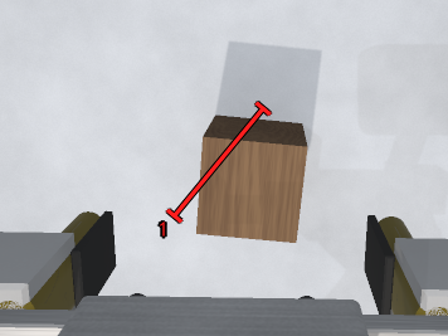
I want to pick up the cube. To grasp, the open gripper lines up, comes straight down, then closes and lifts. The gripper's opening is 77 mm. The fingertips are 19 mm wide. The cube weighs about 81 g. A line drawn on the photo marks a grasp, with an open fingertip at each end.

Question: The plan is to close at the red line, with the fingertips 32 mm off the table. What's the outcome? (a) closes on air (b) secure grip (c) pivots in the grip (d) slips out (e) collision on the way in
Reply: d
